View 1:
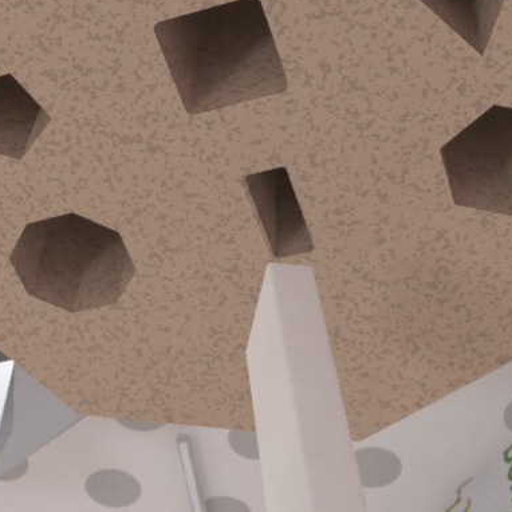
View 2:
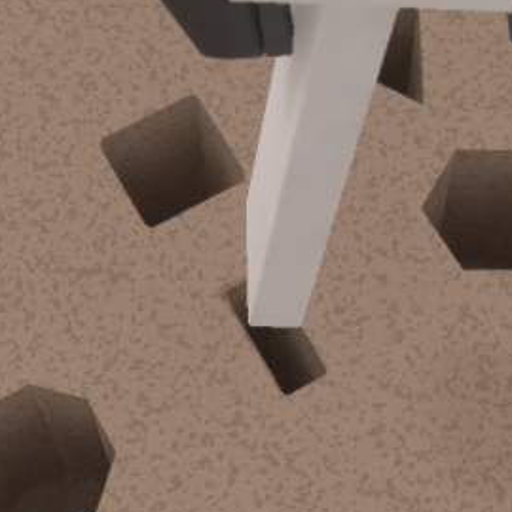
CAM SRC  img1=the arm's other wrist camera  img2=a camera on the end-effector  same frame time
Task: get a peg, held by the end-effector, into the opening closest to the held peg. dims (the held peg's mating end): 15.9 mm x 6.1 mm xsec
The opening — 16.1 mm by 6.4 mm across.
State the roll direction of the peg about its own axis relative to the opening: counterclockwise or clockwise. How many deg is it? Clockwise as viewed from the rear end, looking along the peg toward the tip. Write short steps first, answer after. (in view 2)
Across its tip, its midline runs from (247, 261) to (299, 263)
Matched to the opening, that would run from (250, 273) to (296, 251)
So it's rolled about 28° clockwise
So: 28° clockwise
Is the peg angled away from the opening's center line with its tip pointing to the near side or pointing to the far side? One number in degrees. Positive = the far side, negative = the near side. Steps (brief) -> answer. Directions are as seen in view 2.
If it were straight, the peg would be seen about 23° from end-on
It's seen about 26° from end-on
Its rear end leans 26 - 23 = 3° to the far side, so its tip points to the near side
So: -3
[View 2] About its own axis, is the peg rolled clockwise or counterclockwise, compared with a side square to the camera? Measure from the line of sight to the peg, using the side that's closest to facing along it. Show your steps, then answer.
Across its tip, its midline runs from (247, 261) to (299, 263)
Square to the camera, that would run from (247, 255) to (299, 268)
So it's rolled about 14° counterclockwise
So: Counterclockwise
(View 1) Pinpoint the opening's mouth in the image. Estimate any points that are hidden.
(280, 215)
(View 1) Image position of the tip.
(278, 311)
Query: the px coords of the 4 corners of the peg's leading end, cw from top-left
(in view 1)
(267, 262), (313, 266), (288, 358), (245, 354)
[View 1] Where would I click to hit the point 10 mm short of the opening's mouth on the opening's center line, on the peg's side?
(279, 257)
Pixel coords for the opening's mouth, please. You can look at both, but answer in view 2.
(275, 330)
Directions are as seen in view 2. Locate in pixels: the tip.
(273, 262)
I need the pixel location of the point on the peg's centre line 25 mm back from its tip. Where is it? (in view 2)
(300, 156)
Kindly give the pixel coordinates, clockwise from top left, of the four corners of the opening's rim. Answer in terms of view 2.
(222, 290), (265, 267), (329, 371), (285, 395)
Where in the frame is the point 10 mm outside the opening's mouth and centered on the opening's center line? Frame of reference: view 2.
(274, 300)
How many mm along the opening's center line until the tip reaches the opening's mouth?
21.7 mm
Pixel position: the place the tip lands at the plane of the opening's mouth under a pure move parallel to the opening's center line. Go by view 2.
(275, 330)
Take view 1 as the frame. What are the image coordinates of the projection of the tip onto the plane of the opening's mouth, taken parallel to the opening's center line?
(280, 216)
